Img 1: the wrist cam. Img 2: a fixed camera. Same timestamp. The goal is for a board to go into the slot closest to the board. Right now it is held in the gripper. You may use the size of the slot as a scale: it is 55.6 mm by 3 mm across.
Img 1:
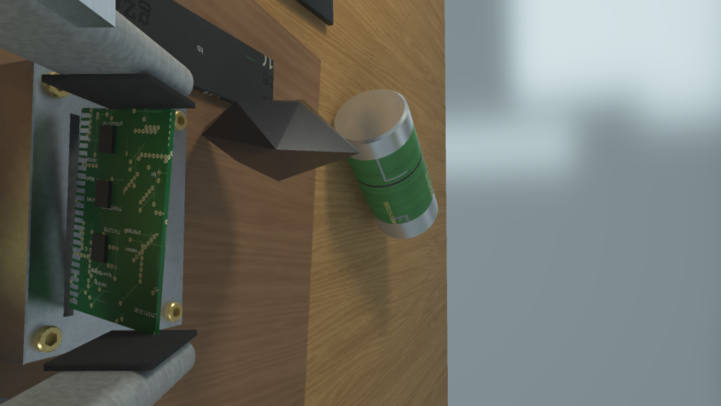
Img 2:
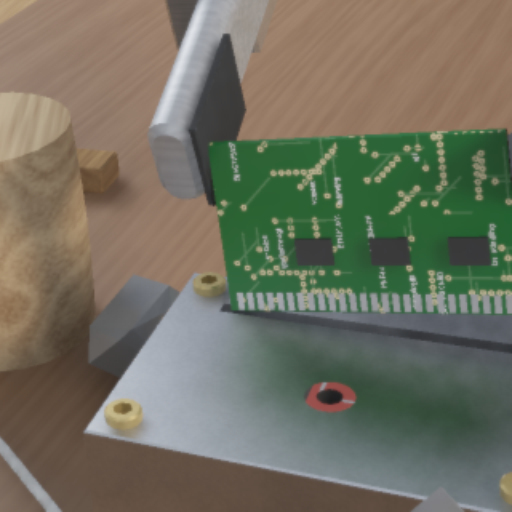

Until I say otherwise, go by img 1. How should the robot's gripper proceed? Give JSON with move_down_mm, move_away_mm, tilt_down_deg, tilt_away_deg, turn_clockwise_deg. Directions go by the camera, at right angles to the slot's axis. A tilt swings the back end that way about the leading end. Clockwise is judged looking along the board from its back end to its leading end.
{"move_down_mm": 1.6, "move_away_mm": 0.9, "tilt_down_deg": -6, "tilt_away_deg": 7, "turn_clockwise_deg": 3}

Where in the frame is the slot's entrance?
(71, 214)

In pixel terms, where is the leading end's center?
(77, 208)

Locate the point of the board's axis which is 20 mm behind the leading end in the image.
(125, 216)

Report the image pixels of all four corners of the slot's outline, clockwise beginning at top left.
(70, 113), (79, 115), (73, 315), (63, 317)

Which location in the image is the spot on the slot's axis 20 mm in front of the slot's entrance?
(126, 214)

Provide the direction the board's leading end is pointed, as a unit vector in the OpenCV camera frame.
[-0.87, -0.10, 0.48]

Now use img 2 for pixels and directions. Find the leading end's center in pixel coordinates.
(370, 311)

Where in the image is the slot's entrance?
(361, 327)

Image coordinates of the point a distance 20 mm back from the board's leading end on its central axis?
(358, 212)

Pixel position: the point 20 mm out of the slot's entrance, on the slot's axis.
(359, 234)

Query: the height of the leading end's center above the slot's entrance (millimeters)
3 mm

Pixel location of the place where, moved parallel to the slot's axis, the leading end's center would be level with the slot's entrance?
(371, 325)

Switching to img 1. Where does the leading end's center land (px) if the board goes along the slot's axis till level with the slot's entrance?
(68, 208)

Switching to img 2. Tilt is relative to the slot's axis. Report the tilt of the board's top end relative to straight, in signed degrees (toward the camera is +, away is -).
-8.3°

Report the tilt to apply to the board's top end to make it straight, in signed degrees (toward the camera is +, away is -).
+8.3°
